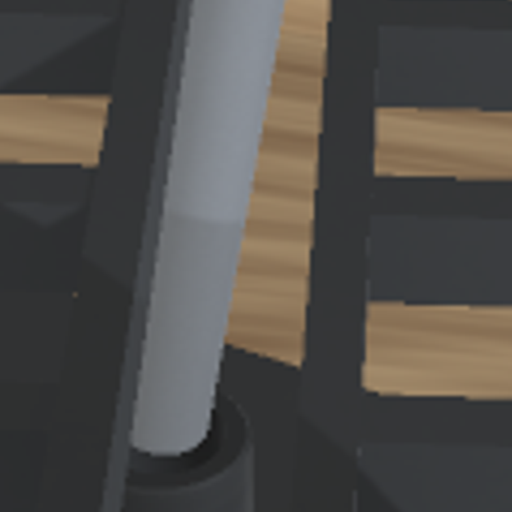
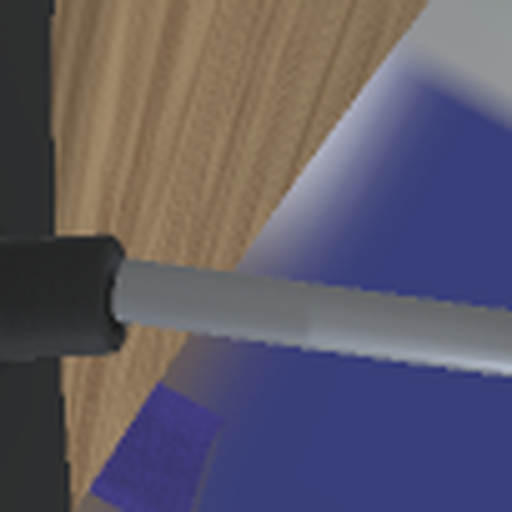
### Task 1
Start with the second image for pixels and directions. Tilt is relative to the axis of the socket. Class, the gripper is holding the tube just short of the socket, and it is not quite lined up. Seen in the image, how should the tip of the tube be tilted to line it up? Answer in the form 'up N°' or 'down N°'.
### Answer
down 9°
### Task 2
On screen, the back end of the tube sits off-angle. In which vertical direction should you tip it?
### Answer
Up
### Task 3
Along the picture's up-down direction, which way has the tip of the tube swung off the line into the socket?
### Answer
Upward
